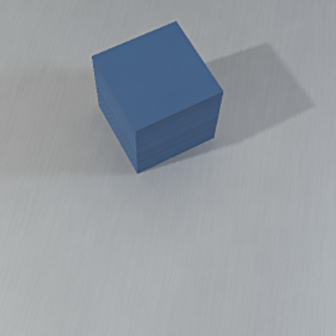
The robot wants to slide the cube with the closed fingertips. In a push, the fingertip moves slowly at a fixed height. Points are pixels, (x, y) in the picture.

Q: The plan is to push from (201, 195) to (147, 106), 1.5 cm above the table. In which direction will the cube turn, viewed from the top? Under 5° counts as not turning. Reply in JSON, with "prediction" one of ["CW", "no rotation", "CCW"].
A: {"prediction": "CW"}
